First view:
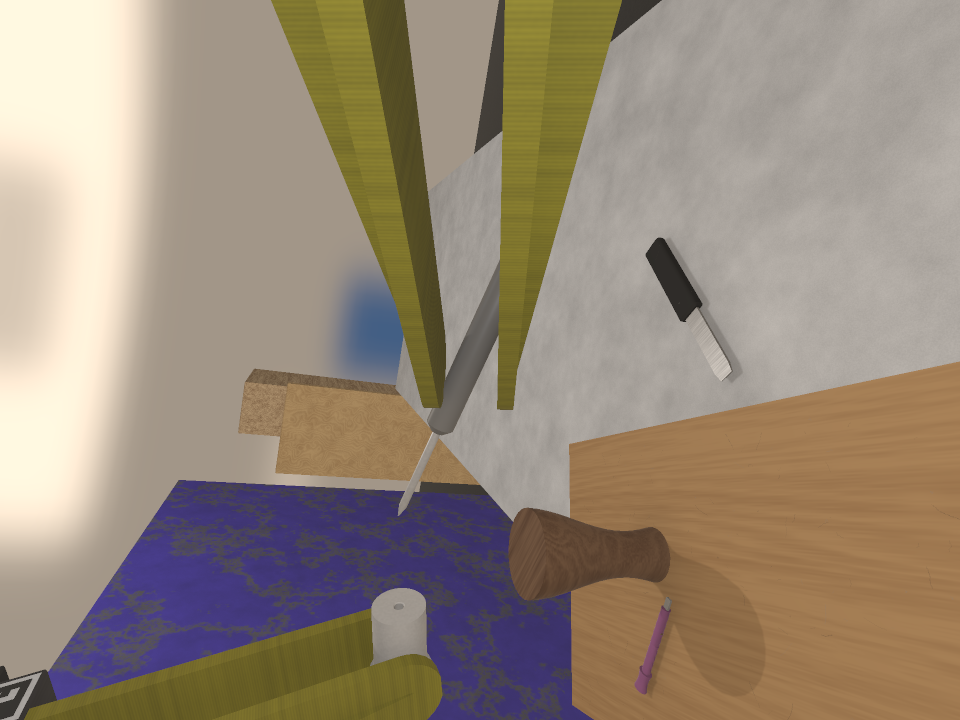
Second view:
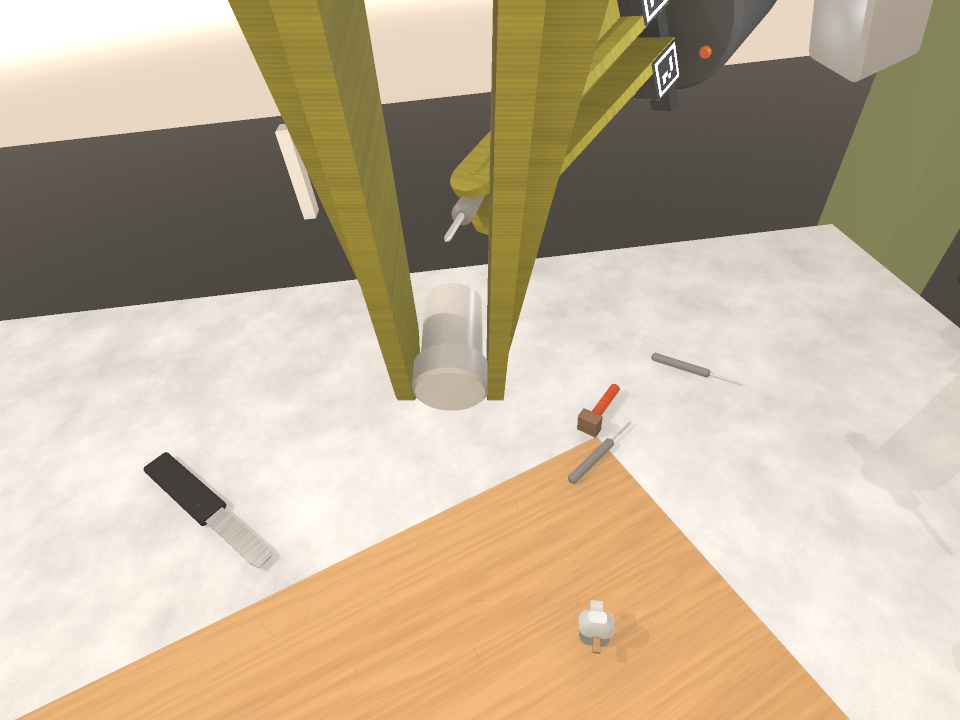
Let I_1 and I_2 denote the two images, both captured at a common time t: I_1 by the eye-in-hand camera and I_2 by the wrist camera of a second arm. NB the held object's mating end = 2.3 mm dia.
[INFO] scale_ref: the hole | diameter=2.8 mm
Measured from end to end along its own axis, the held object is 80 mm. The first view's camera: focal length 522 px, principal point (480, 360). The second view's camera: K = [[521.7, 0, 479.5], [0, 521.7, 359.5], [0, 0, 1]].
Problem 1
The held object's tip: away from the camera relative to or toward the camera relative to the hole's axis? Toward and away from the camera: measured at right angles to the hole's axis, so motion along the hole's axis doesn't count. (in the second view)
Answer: away
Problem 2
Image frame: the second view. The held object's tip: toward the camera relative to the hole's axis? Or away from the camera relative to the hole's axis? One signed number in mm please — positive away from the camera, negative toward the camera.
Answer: 1.6
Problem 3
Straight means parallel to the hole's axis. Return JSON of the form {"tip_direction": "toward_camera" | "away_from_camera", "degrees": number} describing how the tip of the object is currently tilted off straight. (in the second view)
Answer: {"tip_direction": "toward_camera", "degrees": 22}
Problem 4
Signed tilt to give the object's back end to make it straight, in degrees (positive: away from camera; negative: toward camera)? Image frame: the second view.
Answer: -22°
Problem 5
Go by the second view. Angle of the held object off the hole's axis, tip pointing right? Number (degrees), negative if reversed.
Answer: -10
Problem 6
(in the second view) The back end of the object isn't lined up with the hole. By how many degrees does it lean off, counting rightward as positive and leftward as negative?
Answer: +10°
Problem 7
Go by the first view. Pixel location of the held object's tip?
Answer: (398, 515)
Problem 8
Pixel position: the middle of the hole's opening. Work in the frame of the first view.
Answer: (398, 605)
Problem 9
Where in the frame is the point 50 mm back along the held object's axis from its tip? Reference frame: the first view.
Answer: (471, 358)
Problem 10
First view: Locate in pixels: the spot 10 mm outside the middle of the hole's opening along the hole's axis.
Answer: (397, 575)
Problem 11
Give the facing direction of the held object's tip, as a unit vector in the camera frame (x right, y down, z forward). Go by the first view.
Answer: [-0.41, 0.89, 0.21]
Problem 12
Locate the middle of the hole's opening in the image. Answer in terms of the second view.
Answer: (453, 303)
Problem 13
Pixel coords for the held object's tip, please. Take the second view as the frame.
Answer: (445, 241)
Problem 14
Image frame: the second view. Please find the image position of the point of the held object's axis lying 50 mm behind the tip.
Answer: (471, 199)
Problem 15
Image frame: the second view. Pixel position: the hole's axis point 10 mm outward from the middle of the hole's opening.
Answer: (454, 277)
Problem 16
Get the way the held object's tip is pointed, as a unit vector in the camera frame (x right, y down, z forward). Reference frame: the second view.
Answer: [-0.14, 0.51, -0.84]
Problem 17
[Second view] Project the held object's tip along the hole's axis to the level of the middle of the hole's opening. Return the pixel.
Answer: (441, 306)
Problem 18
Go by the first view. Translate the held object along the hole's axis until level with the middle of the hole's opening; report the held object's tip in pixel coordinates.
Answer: (400, 597)
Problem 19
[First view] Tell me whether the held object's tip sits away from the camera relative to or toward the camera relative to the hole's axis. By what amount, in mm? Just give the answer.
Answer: away, 3.5 mm
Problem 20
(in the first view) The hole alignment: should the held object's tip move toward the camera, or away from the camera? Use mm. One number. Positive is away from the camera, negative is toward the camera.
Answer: -3.5
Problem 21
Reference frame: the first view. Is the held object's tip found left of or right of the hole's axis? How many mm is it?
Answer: right, 0.6 mm
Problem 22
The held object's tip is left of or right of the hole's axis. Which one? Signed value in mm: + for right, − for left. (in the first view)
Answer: 0.6
